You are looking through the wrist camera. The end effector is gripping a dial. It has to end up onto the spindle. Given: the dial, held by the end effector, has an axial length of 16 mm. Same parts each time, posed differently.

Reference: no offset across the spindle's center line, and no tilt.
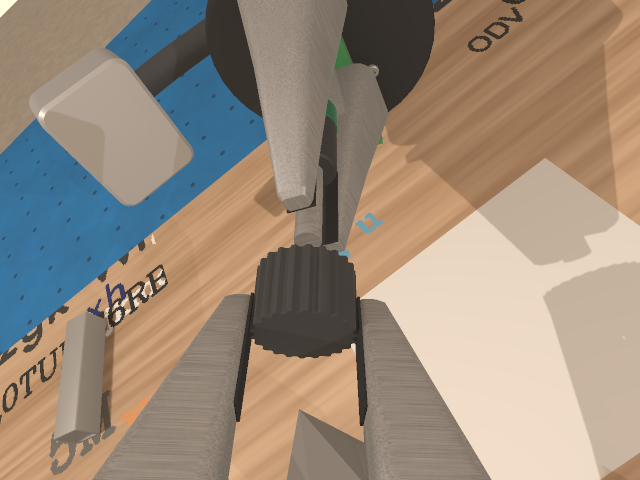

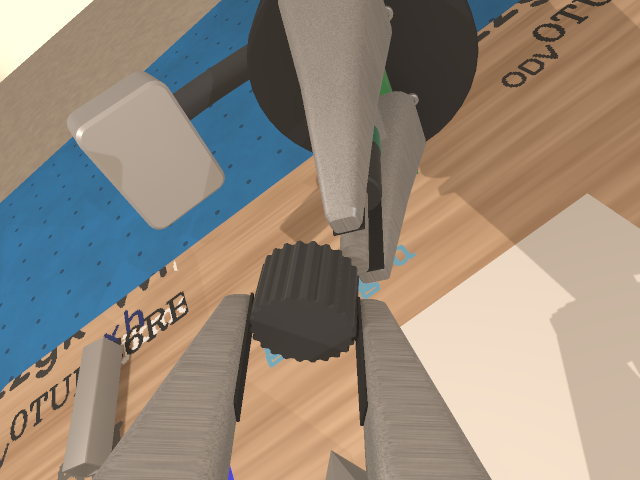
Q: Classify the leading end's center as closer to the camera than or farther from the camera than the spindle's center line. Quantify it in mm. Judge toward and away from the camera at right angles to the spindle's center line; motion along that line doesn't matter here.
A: 2.9 mm farther
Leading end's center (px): (310,275)
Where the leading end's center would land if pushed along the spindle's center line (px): (310,271)
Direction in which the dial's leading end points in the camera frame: [0.10, -0.67, 0.73]

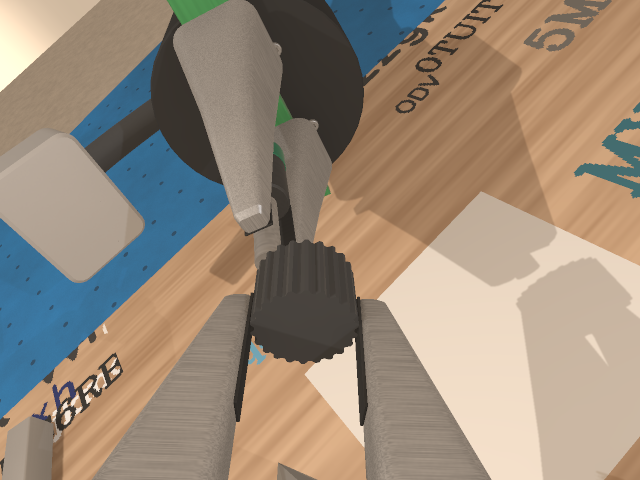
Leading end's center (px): (305,277)
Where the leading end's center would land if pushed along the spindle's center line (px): (302,259)
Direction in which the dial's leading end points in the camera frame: [-0.02, -0.60, 0.80]

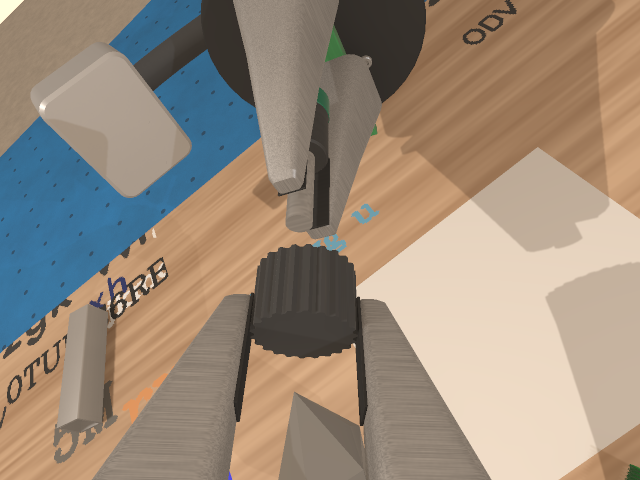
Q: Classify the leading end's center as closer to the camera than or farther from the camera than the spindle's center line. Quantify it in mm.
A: 0.0 mm
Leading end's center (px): (306,273)
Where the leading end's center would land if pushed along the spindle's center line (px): (308,224)
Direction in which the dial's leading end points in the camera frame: [0.02, -0.78, 0.62]

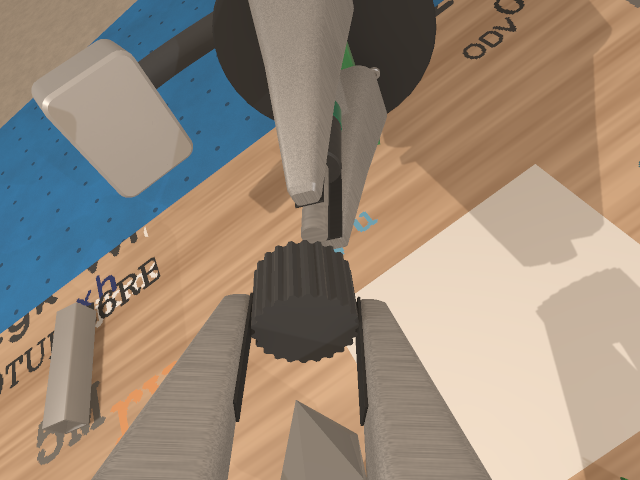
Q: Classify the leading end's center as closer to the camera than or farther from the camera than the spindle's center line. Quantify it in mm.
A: 0.8 mm closer
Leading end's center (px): (302,276)
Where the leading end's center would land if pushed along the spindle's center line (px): (304,233)
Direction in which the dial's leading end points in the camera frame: [-0.07, -0.64, 0.77]
